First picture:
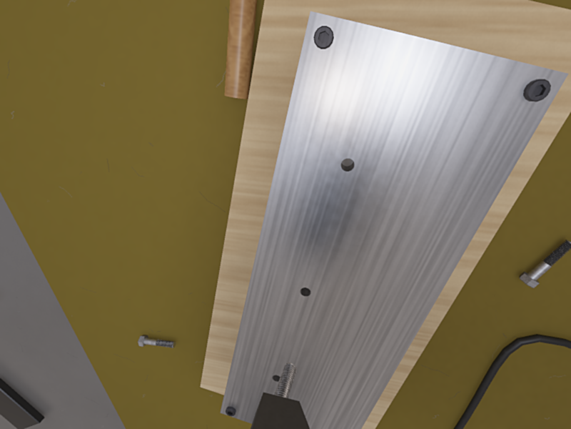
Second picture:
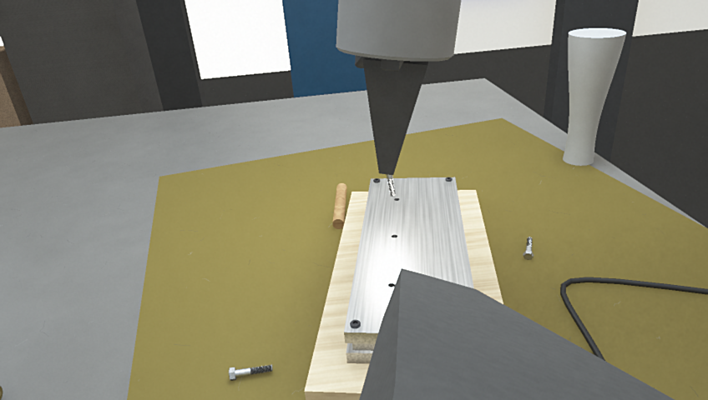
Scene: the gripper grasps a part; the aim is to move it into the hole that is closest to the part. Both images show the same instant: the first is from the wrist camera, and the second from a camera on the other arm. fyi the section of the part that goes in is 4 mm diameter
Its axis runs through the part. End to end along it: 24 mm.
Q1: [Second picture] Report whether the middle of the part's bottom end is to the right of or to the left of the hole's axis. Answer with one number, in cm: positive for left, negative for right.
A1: 0.02

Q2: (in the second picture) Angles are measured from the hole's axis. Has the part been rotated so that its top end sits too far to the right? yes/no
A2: no

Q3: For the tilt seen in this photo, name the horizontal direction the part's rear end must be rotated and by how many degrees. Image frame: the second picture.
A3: Right, 6.7°

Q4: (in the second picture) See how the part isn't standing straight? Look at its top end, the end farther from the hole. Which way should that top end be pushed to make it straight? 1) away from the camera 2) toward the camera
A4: 2

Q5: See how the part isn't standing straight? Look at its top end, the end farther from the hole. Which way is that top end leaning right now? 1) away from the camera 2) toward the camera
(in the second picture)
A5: 1

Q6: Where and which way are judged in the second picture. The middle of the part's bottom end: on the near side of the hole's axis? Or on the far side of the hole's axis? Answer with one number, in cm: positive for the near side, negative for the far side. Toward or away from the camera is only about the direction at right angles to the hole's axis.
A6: 0.32

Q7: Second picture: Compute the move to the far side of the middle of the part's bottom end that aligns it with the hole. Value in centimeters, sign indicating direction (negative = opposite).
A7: 0.32

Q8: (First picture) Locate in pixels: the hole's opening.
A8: [305, 292]

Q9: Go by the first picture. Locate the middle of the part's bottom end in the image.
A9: [290, 367]

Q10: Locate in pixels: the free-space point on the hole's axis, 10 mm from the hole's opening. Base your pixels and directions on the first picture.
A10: [302, 308]

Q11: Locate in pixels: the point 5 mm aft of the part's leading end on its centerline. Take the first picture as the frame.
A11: [286, 381]

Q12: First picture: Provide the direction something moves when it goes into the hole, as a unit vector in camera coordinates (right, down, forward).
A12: [0.17, -0.38, 0.91]

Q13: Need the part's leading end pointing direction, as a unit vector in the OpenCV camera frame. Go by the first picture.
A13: [0.27, -0.29, 0.92]

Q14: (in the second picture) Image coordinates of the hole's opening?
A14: [394, 236]

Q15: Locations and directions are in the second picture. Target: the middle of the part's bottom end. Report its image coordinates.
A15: [392, 195]

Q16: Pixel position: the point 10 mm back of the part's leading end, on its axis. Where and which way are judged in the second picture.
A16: [390, 181]

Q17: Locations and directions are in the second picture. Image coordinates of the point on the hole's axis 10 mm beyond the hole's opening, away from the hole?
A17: [394, 223]

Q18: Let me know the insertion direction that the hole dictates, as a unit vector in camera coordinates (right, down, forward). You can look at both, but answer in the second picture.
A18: [0.07, 0.89, 0.46]

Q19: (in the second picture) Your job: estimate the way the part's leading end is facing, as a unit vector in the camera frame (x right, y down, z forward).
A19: [0.18, 0.90, 0.39]

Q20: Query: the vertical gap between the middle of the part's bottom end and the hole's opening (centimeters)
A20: 3.33 cm

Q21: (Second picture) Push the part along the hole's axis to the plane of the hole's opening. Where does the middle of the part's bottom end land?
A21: [394, 238]

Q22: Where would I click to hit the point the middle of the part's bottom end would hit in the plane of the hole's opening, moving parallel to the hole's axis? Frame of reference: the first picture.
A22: [303, 298]

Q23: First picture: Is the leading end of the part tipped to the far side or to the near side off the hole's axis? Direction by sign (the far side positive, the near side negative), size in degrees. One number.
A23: 4.3
